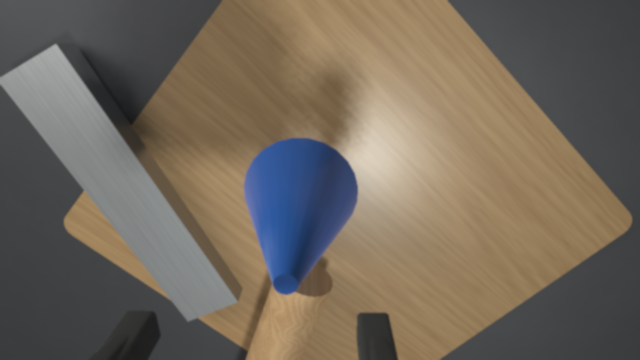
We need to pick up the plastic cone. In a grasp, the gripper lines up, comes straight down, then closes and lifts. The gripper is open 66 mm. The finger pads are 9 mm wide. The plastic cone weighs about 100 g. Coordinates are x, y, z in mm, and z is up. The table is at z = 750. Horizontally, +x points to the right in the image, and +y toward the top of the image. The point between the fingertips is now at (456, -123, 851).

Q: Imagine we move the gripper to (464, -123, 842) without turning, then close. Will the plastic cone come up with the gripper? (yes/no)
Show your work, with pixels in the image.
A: Open fingertips: (193, 304) and (378, 305)
Their height above the table: 92 mm
Way in: clear.
Between the pads: nothing. They close 8 mm short of it.
Answer: no
